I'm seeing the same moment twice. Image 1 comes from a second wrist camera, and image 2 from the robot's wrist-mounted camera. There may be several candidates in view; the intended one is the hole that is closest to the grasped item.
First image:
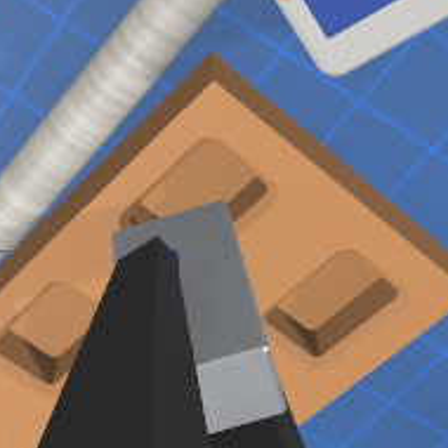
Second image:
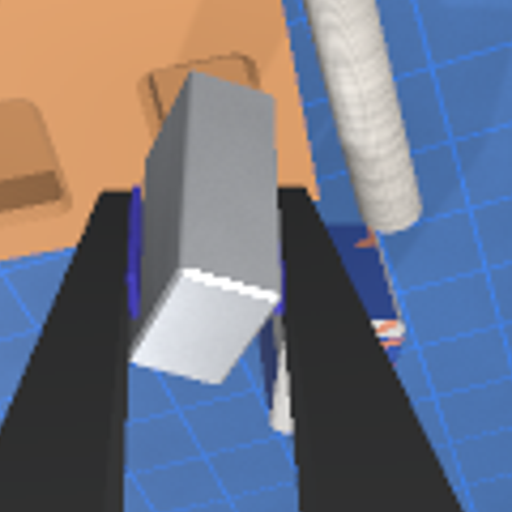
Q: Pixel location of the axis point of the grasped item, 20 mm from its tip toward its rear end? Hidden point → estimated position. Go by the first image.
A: (191, 312)
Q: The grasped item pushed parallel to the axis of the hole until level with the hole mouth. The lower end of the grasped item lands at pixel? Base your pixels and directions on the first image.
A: (177, 224)
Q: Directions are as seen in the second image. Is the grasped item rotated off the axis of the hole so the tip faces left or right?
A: right
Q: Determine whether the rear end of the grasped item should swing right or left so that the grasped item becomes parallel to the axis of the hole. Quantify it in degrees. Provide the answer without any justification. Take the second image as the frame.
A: 6.3 deg right
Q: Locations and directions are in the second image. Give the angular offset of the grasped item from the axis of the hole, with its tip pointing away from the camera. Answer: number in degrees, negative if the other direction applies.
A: -4.1
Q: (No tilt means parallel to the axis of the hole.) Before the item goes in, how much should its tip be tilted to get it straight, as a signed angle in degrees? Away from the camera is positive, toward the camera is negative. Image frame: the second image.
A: +4.1°
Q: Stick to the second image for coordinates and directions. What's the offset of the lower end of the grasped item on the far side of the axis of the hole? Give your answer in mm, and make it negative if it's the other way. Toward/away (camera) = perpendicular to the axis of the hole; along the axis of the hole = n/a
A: -5.4
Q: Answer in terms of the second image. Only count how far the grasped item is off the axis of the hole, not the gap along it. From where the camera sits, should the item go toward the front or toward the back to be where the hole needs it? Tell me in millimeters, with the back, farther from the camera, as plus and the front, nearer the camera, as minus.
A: +5.4 mm
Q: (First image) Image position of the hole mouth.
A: (197, 208)
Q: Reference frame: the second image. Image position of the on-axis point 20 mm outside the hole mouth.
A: (218, 204)
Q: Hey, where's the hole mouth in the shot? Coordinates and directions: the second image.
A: (208, 125)
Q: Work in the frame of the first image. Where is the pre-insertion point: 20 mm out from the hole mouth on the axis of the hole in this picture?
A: (199, 270)
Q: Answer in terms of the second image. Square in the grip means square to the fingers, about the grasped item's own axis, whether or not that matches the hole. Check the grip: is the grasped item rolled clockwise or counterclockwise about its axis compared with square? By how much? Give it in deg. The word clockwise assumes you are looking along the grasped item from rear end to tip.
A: 22.2 deg clockwise
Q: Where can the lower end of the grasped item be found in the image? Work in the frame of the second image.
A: (208, 126)
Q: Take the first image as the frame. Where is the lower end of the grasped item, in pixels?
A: (177, 243)
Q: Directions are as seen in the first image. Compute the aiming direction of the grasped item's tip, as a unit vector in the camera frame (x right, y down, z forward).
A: [-0.11, -0.48, 0.87]
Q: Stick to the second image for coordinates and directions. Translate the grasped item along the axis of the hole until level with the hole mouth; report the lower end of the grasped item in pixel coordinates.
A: (205, 102)
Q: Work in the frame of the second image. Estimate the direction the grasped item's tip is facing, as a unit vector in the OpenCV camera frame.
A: [0.05, -0.60, 0.80]
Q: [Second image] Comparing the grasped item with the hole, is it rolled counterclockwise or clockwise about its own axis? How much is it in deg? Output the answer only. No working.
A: 32.4 deg clockwise
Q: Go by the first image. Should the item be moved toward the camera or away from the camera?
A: toward the camera
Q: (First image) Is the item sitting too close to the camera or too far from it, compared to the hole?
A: Too far
